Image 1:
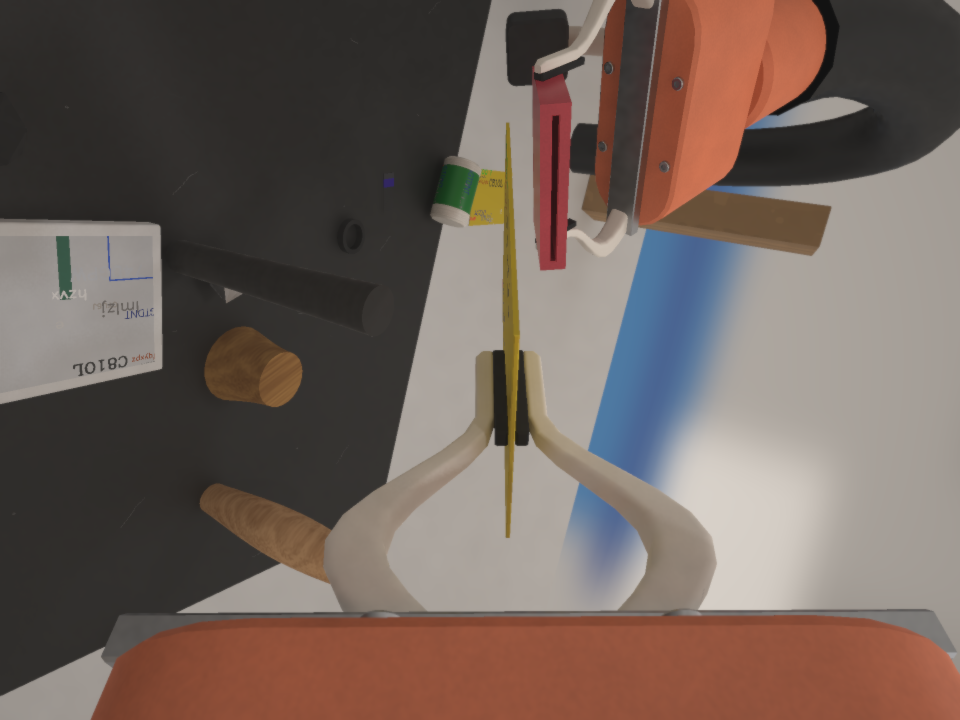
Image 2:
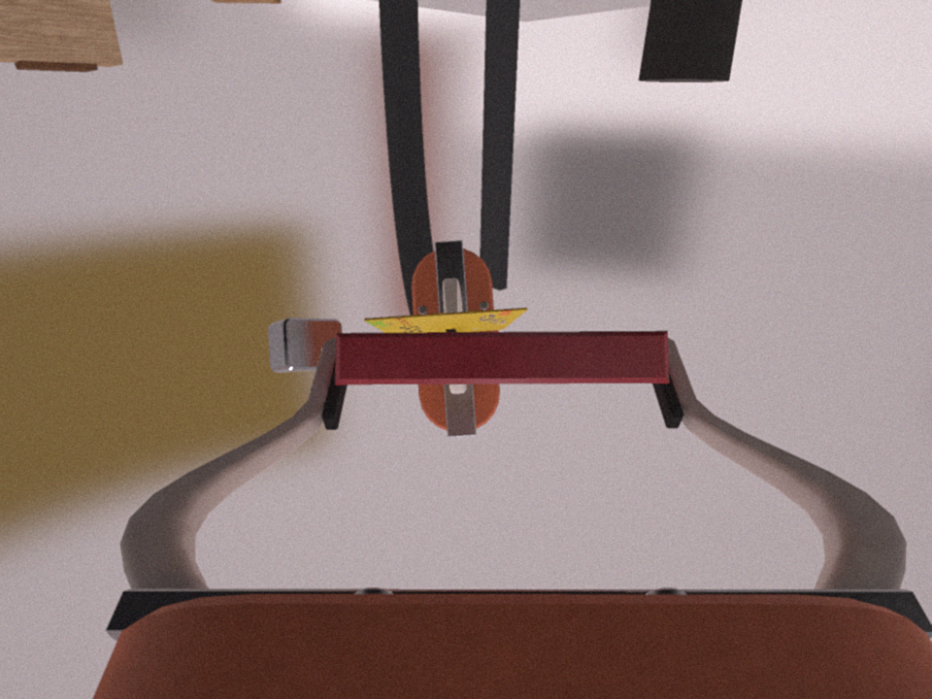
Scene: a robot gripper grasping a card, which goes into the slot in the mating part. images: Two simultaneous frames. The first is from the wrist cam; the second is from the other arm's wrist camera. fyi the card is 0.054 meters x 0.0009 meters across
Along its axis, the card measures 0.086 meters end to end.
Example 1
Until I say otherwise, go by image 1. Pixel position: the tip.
[505, 218]
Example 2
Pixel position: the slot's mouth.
[554, 195]
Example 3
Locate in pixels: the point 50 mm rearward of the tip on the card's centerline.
[508, 326]
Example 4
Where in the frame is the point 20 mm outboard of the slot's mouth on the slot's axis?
[560, 225]
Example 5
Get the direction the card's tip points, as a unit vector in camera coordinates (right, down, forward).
[0.02, -0.67, 0.74]
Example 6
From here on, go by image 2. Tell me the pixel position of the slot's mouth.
[494, 364]
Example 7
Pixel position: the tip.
[446, 314]
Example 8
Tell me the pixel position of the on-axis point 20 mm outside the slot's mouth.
[491, 366]
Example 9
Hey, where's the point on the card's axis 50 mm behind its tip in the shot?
[447, 326]
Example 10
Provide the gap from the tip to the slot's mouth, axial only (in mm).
38.0 mm
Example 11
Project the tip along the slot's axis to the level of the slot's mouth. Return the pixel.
[438, 295]
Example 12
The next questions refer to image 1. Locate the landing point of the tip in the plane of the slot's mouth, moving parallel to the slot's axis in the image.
[501, 160]
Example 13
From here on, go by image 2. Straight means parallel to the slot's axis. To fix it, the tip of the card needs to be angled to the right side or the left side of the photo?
It needs to be angled to the left side.
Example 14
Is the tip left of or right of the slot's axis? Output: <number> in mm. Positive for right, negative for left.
-14.4
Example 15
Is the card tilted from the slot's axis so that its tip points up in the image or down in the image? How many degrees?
Down, 1 degree
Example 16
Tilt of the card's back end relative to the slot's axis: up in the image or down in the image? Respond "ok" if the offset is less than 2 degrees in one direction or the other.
ok
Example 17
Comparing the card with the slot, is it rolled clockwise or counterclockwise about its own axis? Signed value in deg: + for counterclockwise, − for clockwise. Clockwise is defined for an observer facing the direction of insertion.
-4
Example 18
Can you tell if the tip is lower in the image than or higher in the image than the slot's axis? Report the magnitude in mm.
Higher, 17.8 mm
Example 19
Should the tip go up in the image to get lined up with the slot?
No
